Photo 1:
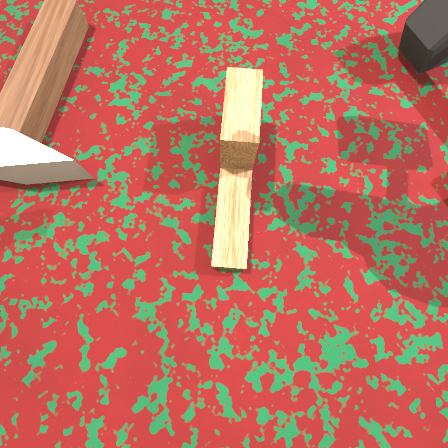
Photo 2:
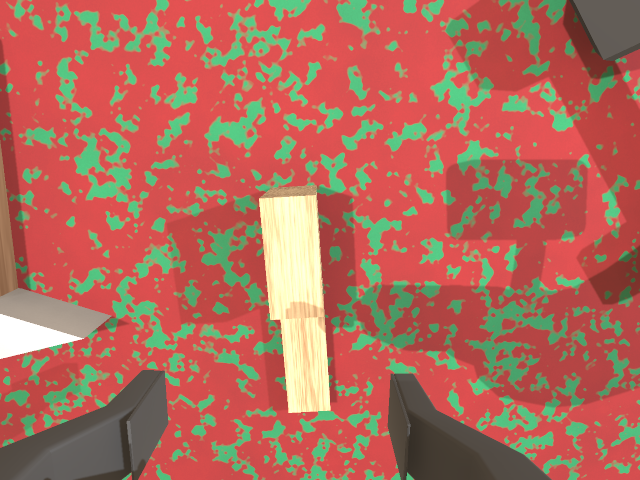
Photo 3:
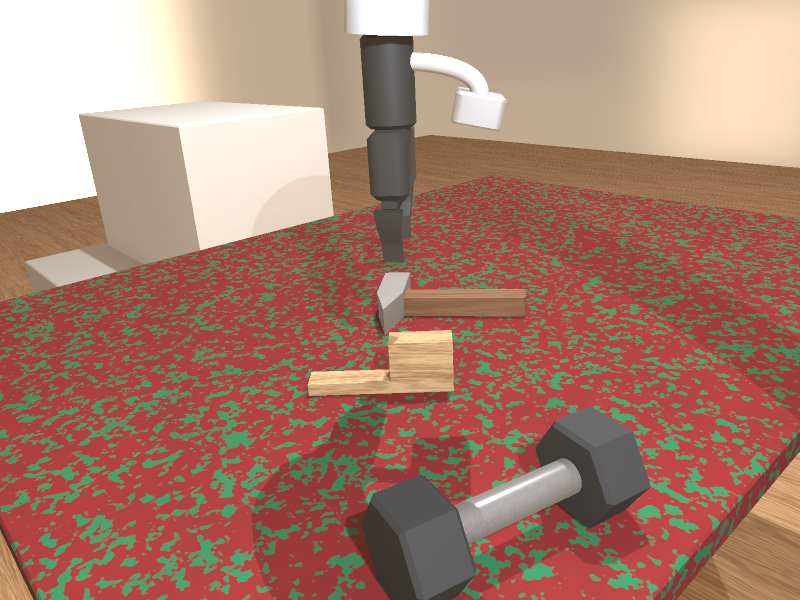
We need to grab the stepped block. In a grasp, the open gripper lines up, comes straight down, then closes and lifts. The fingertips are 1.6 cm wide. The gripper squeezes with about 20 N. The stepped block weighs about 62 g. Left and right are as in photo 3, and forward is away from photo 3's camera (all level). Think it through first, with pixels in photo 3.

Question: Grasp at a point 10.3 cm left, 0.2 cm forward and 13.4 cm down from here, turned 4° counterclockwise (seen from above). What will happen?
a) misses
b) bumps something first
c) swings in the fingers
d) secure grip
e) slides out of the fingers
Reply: Open fingertips: (292, 402) and (304, 371)
Their height above the table: 0.4 cm
Way in: clear.
Between the pads: nothing. They close 0.3 cm to the side of it.
Answer: a
